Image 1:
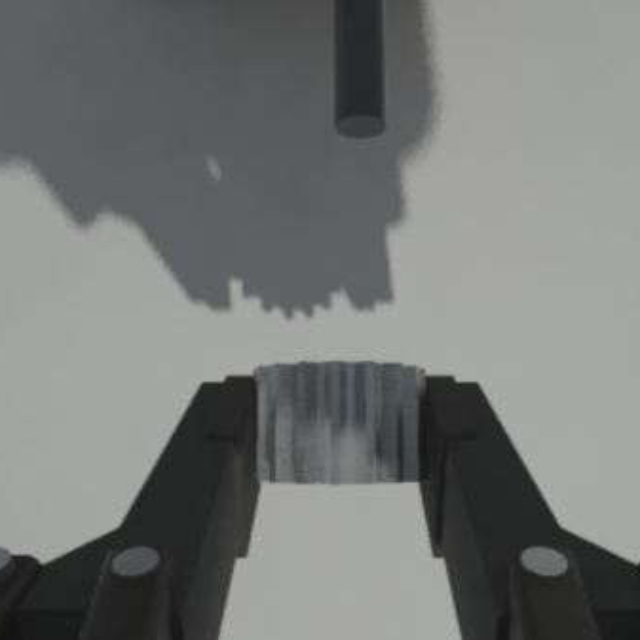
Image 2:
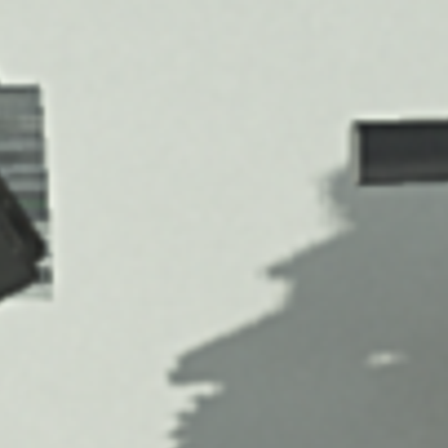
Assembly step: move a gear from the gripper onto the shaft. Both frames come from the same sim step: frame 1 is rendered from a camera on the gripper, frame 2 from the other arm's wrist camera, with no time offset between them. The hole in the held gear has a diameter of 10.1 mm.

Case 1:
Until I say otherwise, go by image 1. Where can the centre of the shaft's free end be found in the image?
[360, 127]
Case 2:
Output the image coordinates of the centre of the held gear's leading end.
[339, 369]
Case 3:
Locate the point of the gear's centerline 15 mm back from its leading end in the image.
[339, 458]
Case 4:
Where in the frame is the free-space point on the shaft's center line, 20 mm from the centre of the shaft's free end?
[361, 239]
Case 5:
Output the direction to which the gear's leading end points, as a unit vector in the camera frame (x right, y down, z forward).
[0.00, -0.99, 0.15]
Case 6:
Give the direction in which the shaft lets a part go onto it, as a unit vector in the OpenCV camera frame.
[0.00, -0.99, 0.15]
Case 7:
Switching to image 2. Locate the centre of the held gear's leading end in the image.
[46, 191]
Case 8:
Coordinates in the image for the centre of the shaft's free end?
[353, 154]
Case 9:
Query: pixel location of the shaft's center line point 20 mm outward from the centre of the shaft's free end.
[207, 160]
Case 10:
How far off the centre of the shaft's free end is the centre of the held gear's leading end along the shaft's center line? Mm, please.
41.7 mm
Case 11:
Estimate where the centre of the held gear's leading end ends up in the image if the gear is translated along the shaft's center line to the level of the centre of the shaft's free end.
[347, 177]
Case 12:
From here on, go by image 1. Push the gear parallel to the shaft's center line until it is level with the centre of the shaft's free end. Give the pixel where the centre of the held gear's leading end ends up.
[339, 140]
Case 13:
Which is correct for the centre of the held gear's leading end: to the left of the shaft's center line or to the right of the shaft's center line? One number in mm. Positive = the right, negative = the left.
-3.8
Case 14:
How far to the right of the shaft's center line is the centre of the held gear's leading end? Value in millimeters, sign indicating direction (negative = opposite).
-3.8
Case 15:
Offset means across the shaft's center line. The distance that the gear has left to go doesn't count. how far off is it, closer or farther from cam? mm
farther, 5.1 mm
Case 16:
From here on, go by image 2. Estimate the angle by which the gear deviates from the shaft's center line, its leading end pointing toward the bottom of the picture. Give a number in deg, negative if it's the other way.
0
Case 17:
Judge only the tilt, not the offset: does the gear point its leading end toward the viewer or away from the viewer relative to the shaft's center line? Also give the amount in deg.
0 degrees
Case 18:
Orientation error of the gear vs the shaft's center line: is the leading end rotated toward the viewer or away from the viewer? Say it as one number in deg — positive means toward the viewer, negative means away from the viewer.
0
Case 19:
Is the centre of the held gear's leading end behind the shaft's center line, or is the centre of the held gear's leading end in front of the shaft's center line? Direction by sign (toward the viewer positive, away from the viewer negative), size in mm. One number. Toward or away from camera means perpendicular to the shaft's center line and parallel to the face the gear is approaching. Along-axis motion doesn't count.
-5.6
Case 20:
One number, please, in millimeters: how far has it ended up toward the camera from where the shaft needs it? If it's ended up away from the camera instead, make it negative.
-5.6 mm
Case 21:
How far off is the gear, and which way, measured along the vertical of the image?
3.1 mm toward the bottom
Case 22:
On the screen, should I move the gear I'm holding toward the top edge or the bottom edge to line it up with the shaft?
top
